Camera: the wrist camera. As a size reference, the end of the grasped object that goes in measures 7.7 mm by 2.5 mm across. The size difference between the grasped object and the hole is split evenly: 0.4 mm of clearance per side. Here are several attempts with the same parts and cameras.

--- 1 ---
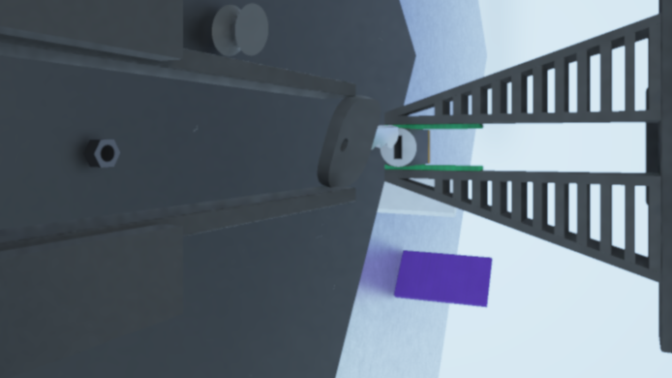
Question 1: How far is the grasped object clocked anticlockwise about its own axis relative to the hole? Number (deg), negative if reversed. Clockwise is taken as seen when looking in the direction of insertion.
-19
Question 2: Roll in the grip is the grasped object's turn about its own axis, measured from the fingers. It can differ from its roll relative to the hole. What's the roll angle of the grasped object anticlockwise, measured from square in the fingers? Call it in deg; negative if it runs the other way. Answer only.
-19
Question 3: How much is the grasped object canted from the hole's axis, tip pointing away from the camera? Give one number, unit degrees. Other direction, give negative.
0
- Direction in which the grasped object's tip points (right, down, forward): [0.31, -0.05, 0.95]
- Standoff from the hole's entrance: 0.0066 m

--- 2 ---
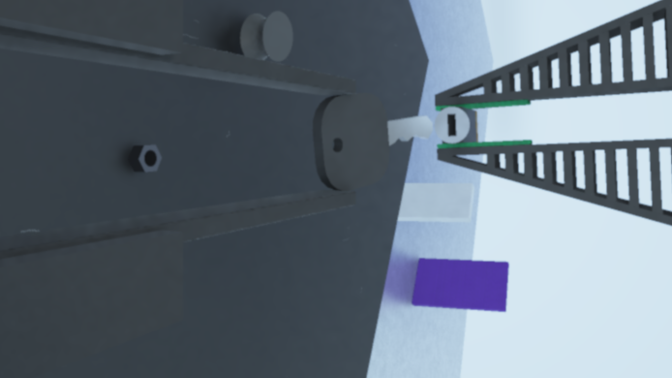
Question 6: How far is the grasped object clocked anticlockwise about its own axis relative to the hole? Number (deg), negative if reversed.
-3
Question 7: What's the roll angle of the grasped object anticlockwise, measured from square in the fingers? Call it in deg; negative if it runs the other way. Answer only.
-1
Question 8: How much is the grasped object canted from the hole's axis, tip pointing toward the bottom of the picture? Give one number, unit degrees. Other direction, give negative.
-8
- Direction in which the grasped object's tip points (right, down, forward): [0.62, -0.14, 0.78]
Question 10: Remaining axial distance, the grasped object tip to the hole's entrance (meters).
Unclear from nearly end-on: probably 0.0230 to 0.0450 m. A look from the side would help.

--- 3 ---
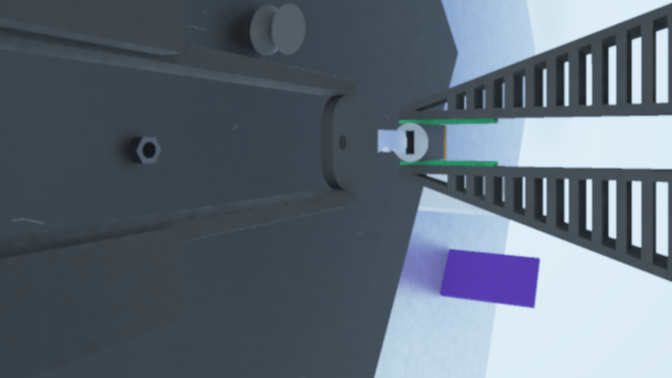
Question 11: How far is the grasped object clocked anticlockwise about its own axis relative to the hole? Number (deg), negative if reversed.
0
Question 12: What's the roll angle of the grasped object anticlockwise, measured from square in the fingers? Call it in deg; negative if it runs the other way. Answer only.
0
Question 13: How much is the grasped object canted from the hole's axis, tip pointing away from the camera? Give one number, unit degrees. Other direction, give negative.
0
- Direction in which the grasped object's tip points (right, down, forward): [0.39, 0.00, 0.92]
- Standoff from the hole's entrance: 0.0064 m
